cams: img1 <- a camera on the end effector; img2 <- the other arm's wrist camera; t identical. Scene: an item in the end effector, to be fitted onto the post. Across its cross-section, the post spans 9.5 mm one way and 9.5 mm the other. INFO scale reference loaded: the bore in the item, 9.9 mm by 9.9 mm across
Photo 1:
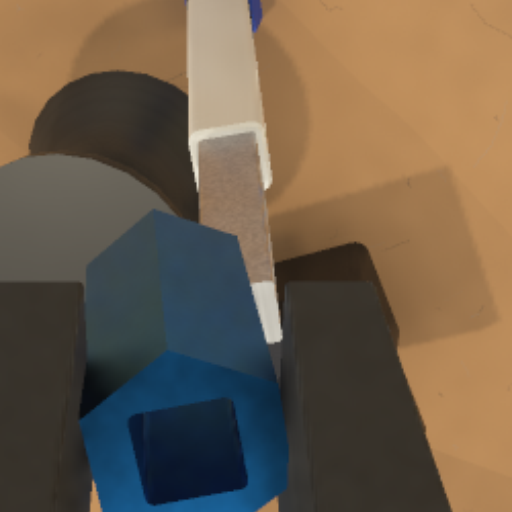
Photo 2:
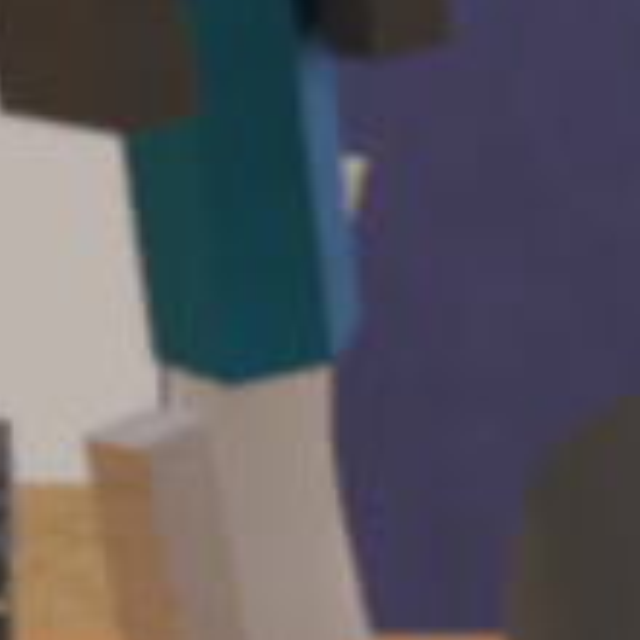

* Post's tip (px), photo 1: [242, 316]
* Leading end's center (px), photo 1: [169, 290]
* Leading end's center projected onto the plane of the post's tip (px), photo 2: [269, 413]
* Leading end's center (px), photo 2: [256, 341]
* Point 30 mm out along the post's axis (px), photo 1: [252, 459]
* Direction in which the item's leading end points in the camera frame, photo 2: [0.14, 0.93, 0.35]
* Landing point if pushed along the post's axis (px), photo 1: [170, 259]
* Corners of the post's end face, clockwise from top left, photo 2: [79, 436], [149, 406], [211, 416], [140, 448]
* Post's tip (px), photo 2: [145, 426]
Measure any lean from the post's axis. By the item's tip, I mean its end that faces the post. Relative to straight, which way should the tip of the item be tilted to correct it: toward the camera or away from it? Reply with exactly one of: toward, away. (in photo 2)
toward
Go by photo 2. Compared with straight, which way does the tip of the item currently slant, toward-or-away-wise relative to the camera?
Away from the camera
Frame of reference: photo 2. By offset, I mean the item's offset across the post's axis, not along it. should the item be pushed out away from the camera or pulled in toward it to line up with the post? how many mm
pushed out away from the camera, 3 mm
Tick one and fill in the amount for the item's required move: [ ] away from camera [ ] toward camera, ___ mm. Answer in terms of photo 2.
Away from camera, 3 mm
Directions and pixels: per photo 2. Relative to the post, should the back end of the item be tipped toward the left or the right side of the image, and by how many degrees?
Toward the left side, 2 degrees
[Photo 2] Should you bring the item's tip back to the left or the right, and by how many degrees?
The right, 2°
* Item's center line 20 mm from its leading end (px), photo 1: [177, 357]
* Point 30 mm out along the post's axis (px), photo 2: [91, 137]
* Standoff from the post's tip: 8 mm
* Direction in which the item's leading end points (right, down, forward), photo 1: [-0.05, -0.45, 0.89]
